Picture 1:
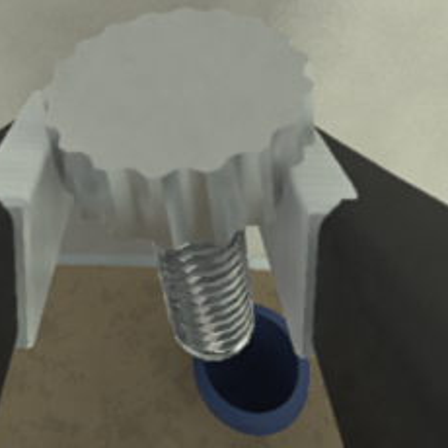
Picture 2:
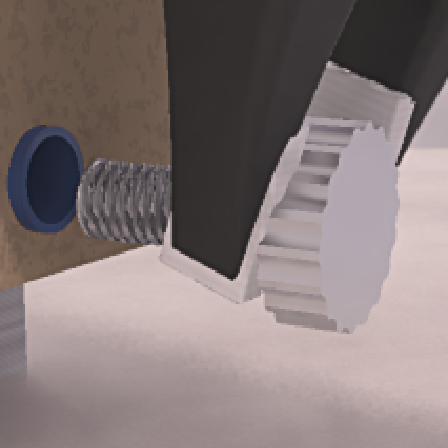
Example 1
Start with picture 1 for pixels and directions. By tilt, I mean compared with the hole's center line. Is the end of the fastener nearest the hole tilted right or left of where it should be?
right

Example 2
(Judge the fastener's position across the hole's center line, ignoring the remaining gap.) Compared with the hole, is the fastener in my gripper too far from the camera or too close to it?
It's too far from the camera.

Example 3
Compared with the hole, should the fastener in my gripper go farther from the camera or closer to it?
It should go closer to the camera.

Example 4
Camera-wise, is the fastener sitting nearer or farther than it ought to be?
farther

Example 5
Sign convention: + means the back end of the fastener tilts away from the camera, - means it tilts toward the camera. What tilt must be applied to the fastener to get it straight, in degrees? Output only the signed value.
-2

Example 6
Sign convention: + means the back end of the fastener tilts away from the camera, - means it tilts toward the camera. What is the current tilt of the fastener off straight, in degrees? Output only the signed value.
+2

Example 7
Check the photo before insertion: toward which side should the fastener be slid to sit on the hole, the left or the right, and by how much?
The right, 5.3 mm
